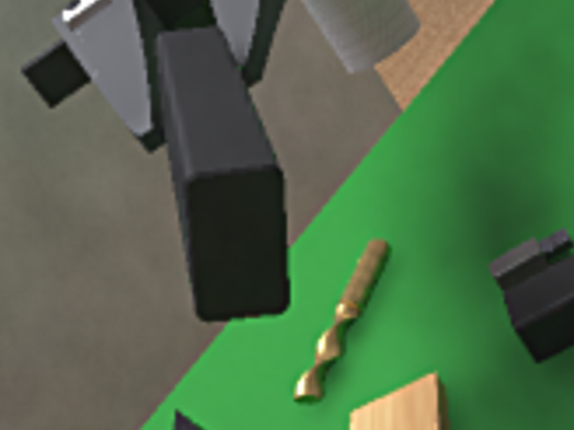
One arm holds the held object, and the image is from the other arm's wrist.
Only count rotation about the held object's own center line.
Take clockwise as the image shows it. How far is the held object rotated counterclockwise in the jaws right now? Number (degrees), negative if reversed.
-30
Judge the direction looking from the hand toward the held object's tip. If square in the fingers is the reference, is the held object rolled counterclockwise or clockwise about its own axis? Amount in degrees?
Counterclockwise, 30 degrees
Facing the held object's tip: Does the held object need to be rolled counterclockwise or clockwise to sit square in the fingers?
Counterclockwise
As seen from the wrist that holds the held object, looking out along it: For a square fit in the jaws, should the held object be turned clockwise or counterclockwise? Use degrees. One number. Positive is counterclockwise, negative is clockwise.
-30
